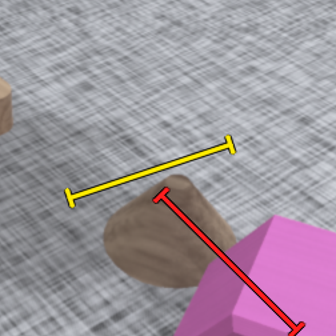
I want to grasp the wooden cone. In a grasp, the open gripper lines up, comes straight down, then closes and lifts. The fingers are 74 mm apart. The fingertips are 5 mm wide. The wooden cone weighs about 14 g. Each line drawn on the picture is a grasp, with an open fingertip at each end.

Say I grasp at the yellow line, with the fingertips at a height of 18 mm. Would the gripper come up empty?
Yes.
